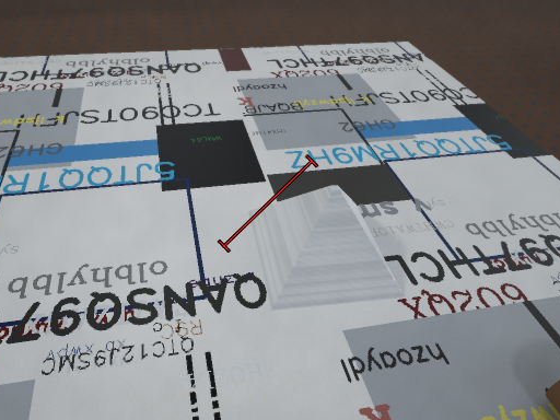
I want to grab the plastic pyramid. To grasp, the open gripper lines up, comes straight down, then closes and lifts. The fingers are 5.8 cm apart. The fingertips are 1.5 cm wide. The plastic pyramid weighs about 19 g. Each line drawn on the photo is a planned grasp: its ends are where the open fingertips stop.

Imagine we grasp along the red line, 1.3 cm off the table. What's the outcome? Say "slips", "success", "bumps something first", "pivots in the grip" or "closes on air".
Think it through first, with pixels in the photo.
Open fingertips: [223, 245] and [311, 161]
Way in: clear.
The fingers overlap it by 0.5 cm from their tips.
They meet a corner or a slope.
That's too steep for friction to hold.
Answer: slips
